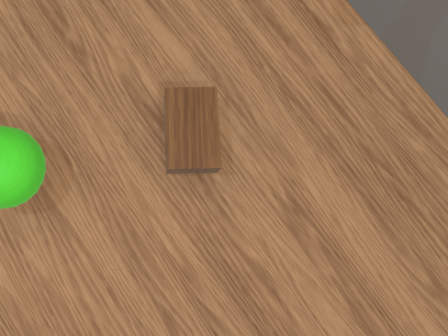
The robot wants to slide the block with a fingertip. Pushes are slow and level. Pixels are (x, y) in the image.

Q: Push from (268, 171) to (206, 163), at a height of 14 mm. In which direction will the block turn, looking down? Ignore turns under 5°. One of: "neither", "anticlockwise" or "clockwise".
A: clockwise
